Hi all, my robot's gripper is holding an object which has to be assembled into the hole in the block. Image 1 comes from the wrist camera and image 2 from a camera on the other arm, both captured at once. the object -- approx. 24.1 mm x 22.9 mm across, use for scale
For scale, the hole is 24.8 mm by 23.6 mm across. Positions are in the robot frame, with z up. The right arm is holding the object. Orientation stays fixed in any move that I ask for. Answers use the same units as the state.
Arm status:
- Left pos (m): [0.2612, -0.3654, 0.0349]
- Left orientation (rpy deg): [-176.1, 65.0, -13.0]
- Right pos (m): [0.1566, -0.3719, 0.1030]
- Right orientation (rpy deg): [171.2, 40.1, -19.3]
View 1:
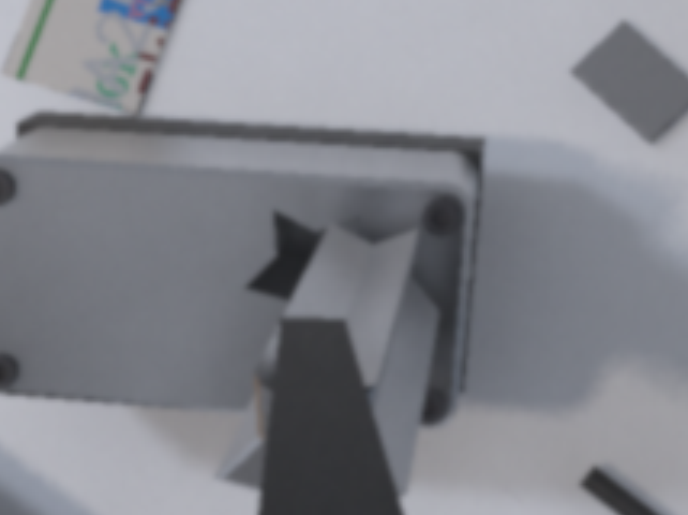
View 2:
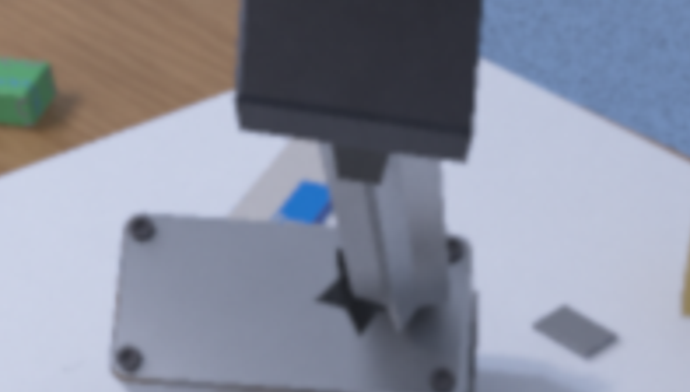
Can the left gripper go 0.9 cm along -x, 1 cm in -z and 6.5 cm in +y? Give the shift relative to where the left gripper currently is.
[-0.0090, 0.0650, -0.0100]
